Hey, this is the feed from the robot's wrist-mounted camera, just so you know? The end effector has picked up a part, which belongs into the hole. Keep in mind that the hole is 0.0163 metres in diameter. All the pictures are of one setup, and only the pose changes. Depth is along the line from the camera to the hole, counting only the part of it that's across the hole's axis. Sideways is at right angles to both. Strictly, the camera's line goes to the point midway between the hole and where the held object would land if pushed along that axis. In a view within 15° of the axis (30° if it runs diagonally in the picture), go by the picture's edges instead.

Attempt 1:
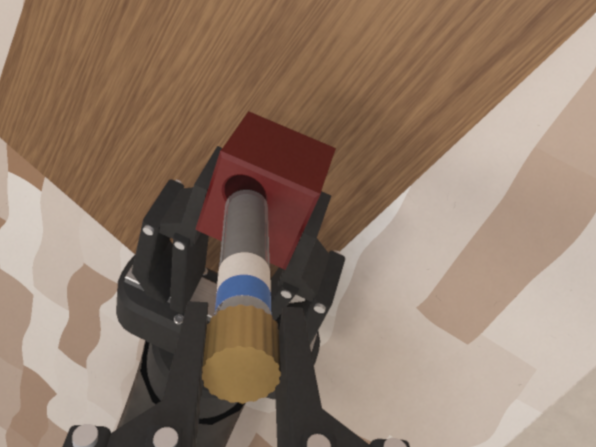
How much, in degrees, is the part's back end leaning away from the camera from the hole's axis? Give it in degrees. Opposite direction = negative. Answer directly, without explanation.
-10

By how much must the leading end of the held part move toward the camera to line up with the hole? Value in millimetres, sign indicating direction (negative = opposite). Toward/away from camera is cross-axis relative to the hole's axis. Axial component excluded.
+2.0

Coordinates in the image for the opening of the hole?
(244, 194)

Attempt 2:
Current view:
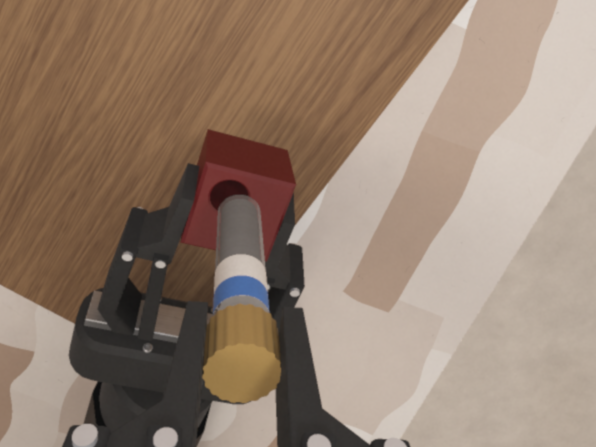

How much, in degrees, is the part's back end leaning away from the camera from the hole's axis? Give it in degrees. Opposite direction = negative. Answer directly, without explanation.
0

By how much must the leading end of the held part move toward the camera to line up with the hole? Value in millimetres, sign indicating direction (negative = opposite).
-8.9

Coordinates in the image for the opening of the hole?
(229, 198)
